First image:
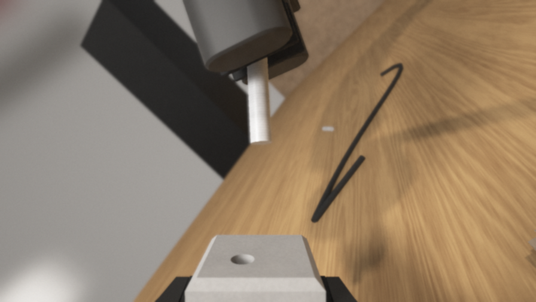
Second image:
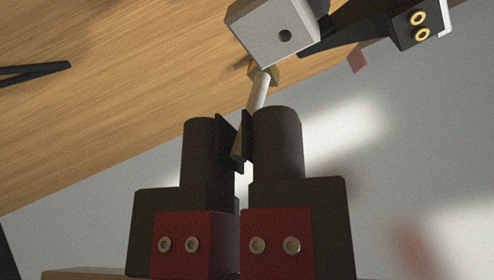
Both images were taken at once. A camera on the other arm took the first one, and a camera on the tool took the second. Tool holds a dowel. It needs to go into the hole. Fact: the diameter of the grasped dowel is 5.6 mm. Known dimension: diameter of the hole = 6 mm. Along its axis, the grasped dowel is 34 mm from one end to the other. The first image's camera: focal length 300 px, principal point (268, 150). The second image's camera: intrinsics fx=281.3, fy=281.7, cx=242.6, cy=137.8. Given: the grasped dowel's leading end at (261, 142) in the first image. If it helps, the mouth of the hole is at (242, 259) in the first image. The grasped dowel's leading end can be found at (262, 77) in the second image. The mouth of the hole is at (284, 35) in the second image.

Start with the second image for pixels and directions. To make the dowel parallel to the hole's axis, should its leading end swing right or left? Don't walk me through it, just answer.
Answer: left

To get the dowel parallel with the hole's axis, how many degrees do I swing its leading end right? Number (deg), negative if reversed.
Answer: -9

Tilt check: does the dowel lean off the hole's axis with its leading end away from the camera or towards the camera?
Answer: towards

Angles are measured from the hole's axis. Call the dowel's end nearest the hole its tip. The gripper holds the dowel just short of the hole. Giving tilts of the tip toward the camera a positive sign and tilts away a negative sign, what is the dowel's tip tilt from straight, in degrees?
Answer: +10°

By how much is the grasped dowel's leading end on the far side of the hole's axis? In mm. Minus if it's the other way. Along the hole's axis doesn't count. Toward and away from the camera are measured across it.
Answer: -0.6
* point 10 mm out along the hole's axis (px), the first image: (242, 219)
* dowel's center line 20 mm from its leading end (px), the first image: (257, 70)
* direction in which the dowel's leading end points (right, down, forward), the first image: [0.05, 0.99, -0.15]
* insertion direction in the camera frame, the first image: [0.00, 1.00, 0.07]
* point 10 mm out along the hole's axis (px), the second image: (284, 49)
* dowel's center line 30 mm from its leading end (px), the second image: (241, 147)
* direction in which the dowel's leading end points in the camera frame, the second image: [0.26, -0.85, 0.45]
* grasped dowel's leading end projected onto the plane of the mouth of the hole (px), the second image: (267, 33)
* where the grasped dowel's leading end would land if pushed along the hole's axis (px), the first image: (261, 250)

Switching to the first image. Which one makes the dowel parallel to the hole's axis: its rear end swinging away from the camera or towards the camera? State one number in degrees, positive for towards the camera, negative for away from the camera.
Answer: 13
